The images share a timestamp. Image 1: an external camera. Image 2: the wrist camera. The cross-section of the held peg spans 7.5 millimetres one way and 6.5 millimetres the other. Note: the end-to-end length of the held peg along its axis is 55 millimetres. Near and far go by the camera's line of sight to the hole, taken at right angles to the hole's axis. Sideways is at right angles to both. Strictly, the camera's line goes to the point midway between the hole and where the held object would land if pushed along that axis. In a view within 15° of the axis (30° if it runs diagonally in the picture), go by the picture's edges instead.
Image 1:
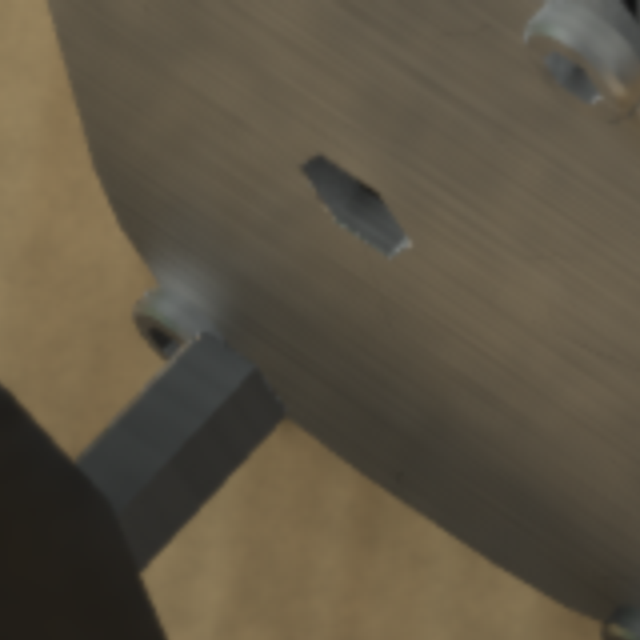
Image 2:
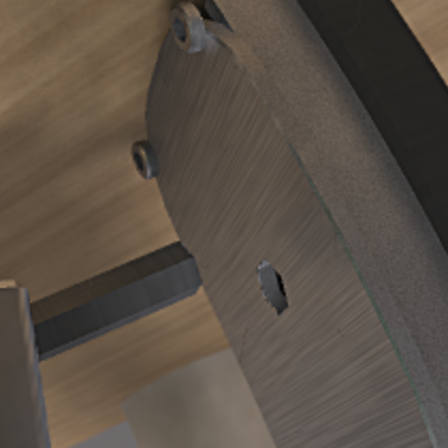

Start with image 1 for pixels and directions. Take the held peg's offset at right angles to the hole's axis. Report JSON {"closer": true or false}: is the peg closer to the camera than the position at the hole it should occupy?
{"closer": false}
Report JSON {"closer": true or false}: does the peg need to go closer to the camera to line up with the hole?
{"closer": true}
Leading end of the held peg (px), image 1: (238, 376)
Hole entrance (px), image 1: (354, 206)
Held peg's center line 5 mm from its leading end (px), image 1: (180, 438)
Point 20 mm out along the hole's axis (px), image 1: (118, 463)
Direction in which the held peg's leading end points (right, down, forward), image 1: [0.58, -0.73, 0.37]
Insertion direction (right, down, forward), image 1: [0.58, -0.74, 0.34]
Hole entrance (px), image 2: (272, 287)
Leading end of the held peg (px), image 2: (189, 266)
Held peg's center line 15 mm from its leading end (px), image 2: (85, 311)
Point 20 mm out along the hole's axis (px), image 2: (137, 342)
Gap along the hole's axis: 9.7 mm
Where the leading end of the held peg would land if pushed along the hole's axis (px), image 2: (253, 241)
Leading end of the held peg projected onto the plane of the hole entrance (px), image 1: (349, 254)
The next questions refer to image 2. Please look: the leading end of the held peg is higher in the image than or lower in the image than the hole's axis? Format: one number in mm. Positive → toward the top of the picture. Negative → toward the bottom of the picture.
6.5
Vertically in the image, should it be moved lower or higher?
Lower
